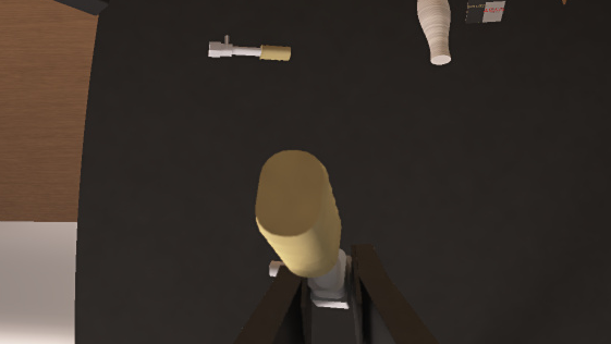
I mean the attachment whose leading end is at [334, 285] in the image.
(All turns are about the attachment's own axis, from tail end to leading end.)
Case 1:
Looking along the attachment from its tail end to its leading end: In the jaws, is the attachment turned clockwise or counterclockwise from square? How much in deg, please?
Clockwise, 8 degrees
